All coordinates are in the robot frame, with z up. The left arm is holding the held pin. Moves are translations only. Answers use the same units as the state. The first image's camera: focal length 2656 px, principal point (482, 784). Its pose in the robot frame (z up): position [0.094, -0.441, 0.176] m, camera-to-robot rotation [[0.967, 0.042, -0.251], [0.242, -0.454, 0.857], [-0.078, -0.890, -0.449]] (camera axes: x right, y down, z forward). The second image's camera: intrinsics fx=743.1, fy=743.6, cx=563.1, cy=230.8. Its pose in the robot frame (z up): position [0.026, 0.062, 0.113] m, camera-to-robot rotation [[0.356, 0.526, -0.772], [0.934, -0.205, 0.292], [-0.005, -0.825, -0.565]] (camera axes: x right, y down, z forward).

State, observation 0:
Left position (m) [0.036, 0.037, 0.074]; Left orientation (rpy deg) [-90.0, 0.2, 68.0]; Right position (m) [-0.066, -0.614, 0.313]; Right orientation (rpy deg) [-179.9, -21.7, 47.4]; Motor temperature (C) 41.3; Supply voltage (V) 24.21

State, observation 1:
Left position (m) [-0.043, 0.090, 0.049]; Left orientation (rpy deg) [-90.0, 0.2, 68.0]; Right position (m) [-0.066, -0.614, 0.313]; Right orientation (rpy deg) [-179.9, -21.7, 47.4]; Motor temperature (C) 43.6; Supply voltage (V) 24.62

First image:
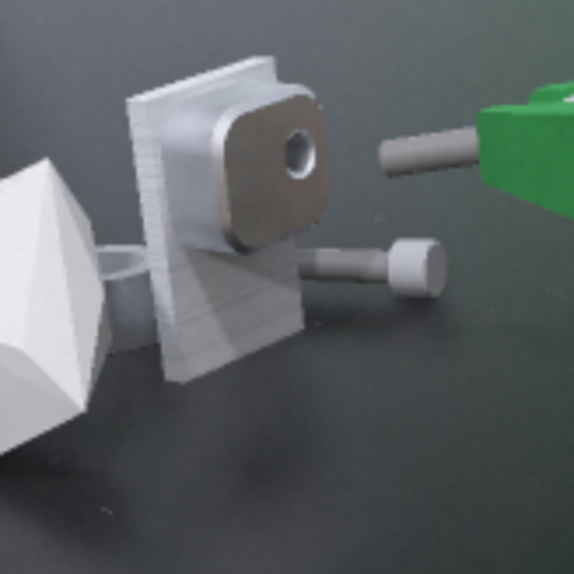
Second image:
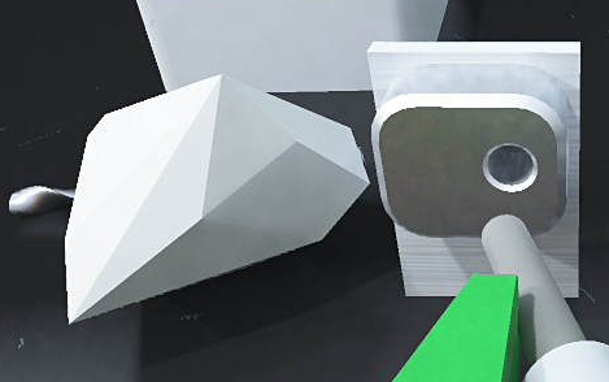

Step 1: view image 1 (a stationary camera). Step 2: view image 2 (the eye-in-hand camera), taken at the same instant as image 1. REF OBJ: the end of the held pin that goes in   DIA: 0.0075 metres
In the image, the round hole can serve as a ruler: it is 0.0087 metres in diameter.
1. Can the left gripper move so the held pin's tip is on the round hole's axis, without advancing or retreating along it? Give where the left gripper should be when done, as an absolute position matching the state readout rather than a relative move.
[-0.043, 0.089, 0.049]
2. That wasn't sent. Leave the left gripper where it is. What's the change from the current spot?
[0.000, 0.000, 0.000]
